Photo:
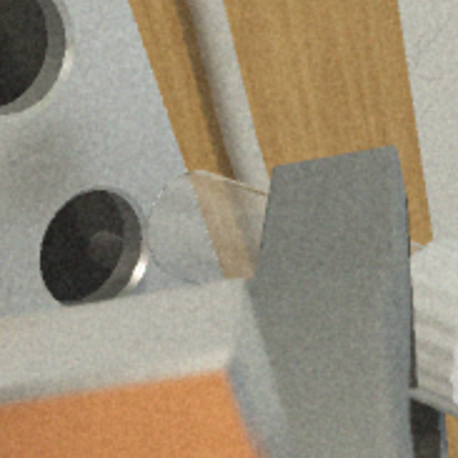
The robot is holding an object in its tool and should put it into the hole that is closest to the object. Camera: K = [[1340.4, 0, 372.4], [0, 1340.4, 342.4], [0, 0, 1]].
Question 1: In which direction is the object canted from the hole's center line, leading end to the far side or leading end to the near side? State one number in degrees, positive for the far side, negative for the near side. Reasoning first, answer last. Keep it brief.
Leading end at [186, 223]
30 mm back along its center line: [358, 289]
If it were straight, that would be at [358, 287]
The difference has a component of 1.1 px to the far side
At about 5.64 px/mm, that's 1.1 / 5.64 = 0.2 mm
Its tail end leans asin(0.2 / 30) = 0° that way
Answer: 0
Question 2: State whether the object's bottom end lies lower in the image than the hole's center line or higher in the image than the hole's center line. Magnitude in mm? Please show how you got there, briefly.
Leading end at [186, 223], hole at [96, 252]
Gap along the axis ≈ 15.6 mm
Pushed straight in, it lands at [111, 195]
Its miss has a component of 58.9 px toward the top of the picture
Scale that way ≈ 7.46 px/mm
Offset = 58.9 / 7.46 = 7.9 mm
Answer: higher, 7.9 mm
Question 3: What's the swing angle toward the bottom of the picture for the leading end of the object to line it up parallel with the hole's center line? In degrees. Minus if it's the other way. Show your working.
Leading end at [186, 223]
30 mm back along its center line: [358, 289]
If it were straight, that would be at [358, 287]
The difference has a component of 1.6 px toward the bottom of the picture
At about 8.87 px/mm, that's 1.6 / 8.87 = 0.2 mm
Its tail end leans asin(0.2 / 30) = 0° that way
Answer: 0
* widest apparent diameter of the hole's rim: 124 px
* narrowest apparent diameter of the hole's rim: 97 px
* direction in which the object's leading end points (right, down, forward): [-0.73, -0.30, 0.61]
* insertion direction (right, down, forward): [-0.73, -0.30, 0.62]
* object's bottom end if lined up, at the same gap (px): [169, 283]
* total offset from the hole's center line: 8.0 mm
